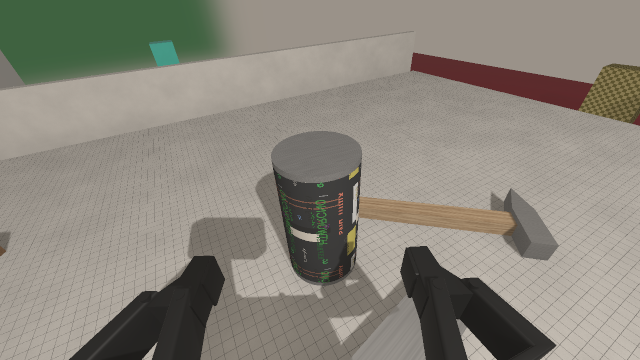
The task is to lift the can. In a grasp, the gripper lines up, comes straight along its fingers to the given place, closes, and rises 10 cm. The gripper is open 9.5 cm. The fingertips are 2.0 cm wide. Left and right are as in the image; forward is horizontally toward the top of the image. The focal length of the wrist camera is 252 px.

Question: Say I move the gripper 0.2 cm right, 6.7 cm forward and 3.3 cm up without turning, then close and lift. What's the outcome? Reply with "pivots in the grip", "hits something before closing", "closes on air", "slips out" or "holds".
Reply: slips out

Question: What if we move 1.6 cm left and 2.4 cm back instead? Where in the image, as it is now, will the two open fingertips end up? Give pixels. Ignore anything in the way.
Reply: [168, 315] and [381, 306]

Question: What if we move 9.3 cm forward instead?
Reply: [256, 169] and [372, 163]

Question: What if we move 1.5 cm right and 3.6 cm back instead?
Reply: [228, 343] and [463, 334]

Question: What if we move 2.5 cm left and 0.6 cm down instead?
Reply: [177, 276] and [353, 268]
